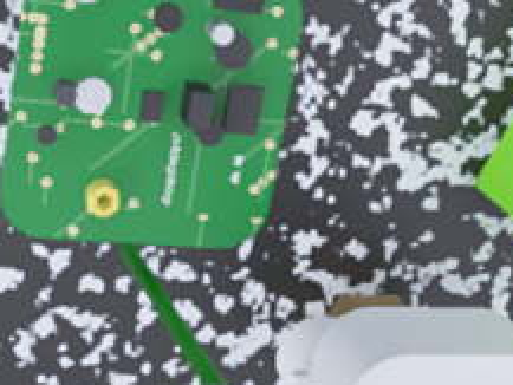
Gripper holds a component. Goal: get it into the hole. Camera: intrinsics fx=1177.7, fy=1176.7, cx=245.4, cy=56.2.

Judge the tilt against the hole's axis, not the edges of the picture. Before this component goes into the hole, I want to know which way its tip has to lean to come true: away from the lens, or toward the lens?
Away from the lens

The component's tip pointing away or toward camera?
toward
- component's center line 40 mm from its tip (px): (198, 359)
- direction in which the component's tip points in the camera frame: [-0.35, -0.26, 0.90]
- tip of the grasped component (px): (127, 249)
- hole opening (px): (104, 202)
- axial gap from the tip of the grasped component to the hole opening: 30.0 mm
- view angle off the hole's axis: 23°
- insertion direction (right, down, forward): [-0.24, -0.26, 0.94]

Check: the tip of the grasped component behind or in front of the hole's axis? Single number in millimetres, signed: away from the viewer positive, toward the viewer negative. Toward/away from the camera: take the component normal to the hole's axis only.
-2.8

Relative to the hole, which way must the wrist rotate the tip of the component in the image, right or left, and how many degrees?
Right, 6 degrees

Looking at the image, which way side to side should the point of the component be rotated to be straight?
Right

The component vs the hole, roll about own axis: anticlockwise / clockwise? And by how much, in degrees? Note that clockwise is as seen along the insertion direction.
Hard to tell from this view: somewhere between 26° clockwise and 14° anticlockwise. I'd look again from closer, or from another side.
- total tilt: 7°
